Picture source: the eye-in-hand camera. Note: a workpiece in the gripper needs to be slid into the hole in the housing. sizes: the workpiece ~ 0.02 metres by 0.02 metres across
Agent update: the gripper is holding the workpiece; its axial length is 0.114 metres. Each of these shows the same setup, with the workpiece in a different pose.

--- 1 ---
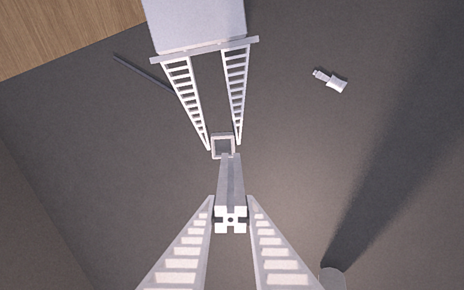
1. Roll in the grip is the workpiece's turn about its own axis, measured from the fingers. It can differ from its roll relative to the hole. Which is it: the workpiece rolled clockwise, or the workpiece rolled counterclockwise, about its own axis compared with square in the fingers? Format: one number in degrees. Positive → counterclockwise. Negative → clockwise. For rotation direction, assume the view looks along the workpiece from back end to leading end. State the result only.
0

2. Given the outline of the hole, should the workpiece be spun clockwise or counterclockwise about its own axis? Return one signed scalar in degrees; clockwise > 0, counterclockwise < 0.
-3

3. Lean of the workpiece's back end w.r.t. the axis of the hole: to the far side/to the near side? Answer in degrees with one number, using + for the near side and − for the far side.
+1

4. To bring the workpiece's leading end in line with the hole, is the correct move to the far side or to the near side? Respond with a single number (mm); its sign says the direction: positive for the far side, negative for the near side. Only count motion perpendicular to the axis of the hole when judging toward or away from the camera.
-9.1
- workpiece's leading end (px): [230, 161]
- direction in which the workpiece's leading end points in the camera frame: [0.02, -0.35, 0.93]

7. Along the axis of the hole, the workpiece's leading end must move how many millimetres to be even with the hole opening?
Unclear from this far: probably 15 to 43 mm. A closer look would help.

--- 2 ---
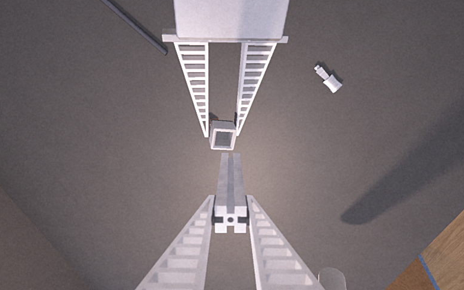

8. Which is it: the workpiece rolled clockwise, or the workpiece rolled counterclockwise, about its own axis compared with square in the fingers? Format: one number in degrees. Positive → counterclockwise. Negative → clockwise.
0

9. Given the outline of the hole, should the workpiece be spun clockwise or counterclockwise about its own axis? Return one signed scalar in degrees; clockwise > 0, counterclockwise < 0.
+8

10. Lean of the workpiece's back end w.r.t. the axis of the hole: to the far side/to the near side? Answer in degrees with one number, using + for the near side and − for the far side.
+20

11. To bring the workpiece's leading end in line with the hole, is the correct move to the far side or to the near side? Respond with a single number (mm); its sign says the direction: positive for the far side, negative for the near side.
-8.8
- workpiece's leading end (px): [230, 161]
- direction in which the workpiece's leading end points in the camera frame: [0.02, -0.35, 0.93]
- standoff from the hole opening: 32.9 mm

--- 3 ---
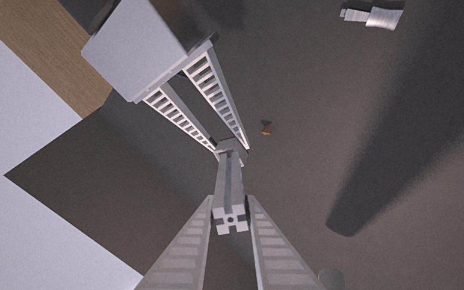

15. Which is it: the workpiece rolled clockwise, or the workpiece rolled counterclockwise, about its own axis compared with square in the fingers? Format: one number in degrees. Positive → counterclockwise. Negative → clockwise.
+11

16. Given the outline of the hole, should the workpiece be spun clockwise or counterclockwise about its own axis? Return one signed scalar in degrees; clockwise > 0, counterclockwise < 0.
-12

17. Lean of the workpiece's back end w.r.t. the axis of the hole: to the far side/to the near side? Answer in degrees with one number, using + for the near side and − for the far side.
+26

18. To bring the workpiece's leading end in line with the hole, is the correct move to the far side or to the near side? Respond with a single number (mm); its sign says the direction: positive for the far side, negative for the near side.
+4.9
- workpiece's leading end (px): [230, 161]
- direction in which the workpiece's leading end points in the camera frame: [0.02, -0.35, 0.93]
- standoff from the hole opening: 7.1 mm

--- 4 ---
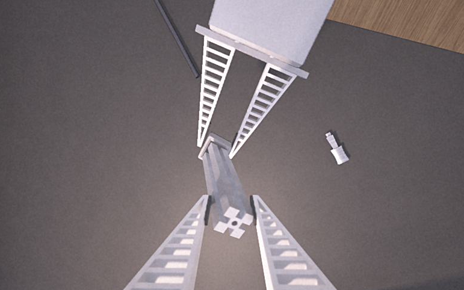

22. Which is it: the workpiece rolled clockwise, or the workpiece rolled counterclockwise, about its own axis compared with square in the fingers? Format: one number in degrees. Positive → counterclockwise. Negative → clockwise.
-32

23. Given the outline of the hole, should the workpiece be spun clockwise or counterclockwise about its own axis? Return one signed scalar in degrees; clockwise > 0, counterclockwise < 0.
-2

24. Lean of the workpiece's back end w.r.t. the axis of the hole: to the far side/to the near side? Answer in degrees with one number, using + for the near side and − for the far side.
-4

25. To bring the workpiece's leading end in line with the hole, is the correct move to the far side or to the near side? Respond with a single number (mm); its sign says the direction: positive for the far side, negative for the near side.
0.0
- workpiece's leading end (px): [214, 154]
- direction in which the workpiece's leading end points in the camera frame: [-0.16, -0.45, 0.88]

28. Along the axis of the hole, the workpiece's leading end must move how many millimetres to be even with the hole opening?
Unclear from this far: probably 0 to 20 mm. A closer look would help.

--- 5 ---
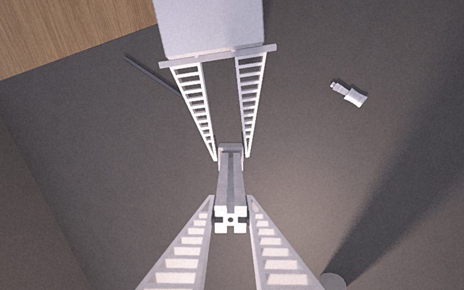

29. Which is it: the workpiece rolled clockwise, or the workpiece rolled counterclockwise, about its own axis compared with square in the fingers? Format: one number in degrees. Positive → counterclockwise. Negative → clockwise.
0

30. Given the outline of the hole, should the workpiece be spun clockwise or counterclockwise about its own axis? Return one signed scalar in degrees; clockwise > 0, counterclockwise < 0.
0

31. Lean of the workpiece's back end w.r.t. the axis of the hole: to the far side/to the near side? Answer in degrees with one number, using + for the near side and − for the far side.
0

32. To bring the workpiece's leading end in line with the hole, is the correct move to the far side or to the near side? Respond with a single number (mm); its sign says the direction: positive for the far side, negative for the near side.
0.0
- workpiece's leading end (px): [230, 161]
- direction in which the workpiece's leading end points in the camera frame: [0.02, -0.35, 0.93]

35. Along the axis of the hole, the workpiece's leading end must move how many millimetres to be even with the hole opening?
Unclear from this far: probably 0 to 21 mm. A closer look would help.

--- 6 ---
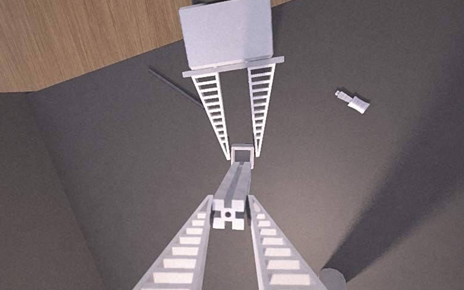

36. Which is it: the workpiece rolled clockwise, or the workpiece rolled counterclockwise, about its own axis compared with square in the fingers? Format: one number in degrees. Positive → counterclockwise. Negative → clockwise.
+1

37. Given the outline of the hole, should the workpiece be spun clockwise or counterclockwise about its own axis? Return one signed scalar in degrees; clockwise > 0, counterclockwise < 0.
+2

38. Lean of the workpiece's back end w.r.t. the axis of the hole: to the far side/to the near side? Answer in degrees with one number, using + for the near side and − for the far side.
+4

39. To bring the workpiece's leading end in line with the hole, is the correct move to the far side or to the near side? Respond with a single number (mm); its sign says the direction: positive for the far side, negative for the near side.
-5.0
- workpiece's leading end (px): [242, 170]
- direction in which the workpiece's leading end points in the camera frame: [0.15, -0.23, 0.96]

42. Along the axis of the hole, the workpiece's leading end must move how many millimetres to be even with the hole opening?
Unclear from this far: probably 24 to 53 mm. A closer look would help.
